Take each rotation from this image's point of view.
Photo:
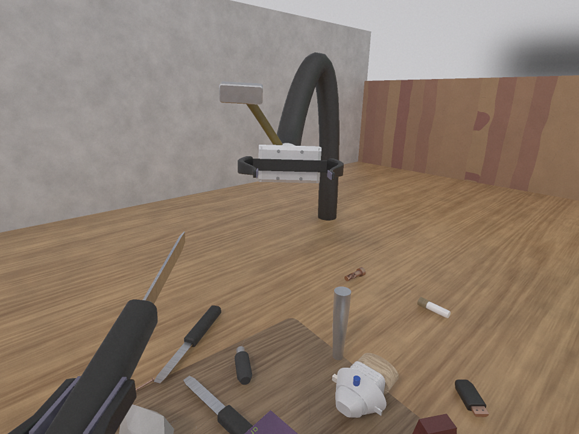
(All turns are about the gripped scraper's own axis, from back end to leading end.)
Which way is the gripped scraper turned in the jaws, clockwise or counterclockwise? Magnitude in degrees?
8° clockwise
